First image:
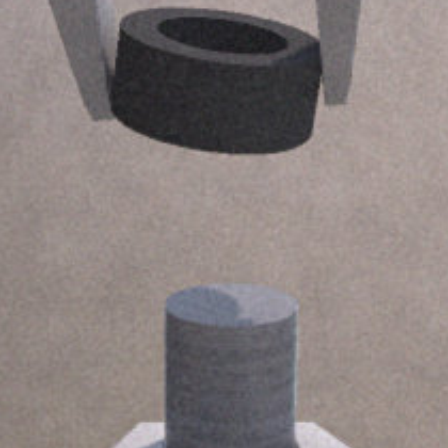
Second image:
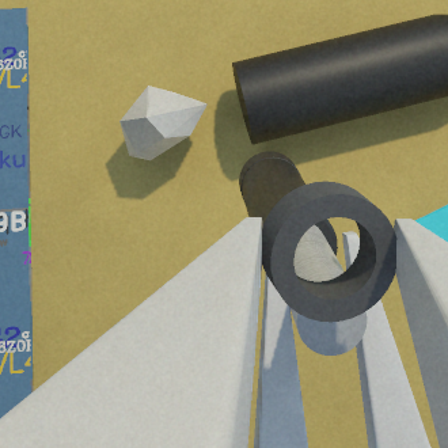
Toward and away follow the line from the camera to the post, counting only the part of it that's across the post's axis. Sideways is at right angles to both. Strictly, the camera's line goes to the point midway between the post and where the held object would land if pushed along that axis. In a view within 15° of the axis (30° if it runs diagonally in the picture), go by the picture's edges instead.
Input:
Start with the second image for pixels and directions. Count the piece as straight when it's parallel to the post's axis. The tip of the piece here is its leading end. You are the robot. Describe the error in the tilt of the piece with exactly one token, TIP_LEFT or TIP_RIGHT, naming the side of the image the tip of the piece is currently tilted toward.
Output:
TIP_LEFT

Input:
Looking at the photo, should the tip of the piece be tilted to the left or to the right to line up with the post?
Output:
To the right.

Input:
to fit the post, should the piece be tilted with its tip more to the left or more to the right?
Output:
right

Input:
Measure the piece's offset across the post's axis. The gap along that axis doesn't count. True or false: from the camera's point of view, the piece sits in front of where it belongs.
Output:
True

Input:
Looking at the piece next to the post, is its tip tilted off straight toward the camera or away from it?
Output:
Its tip is tilted off toward the camera.

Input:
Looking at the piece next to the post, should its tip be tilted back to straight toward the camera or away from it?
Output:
Its tip should be tilted back away from the camera.

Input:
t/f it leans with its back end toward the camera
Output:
false
